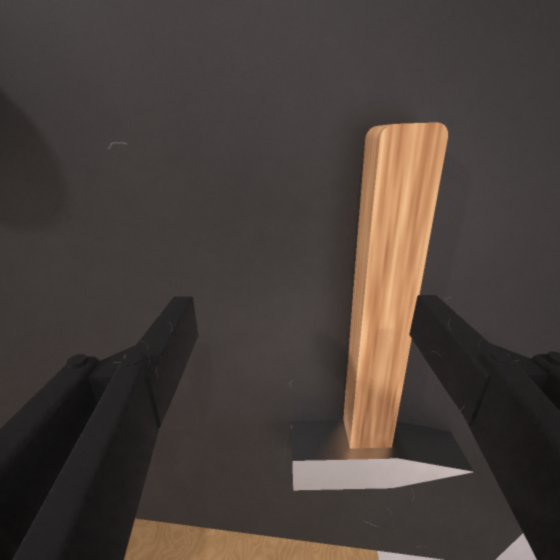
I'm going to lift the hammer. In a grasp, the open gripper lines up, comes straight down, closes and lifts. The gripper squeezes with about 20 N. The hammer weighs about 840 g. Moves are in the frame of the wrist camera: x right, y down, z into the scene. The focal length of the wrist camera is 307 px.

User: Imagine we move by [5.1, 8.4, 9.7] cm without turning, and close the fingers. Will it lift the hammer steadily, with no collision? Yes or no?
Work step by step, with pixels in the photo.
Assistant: Open fingertips: [303, 417] and [426, 416]
Their height above the table: 0.6 cm
Way in: clear.
The fingers overlap it by 2.6 cm from their tips.
Width at the pads: 2.8 cm
Once gripped, the pads press on it head-on.
Weight: about 840 g
Center of mass: [361, 442], 1.1 cm horizontally from the middle of where it's gripped
The pads can hold that.
Answer: Yes

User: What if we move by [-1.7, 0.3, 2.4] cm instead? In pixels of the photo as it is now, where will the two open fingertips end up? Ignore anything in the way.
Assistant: [174, 316] and [357, 315]

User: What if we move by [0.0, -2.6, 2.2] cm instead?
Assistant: [208, 258] and [392, 257]

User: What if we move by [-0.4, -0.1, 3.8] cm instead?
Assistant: [208, 305] and [375, 305]

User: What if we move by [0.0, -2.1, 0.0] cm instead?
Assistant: [195, 265] and [412, 264]
